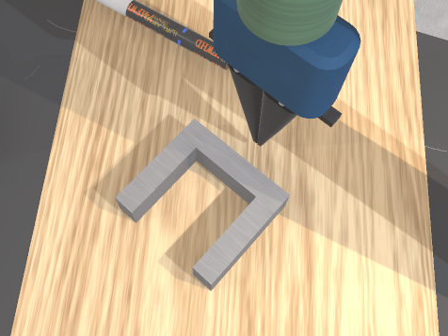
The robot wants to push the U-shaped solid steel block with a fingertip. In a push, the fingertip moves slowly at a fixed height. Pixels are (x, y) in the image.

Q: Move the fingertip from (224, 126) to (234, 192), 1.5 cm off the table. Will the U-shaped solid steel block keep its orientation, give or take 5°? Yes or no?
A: No
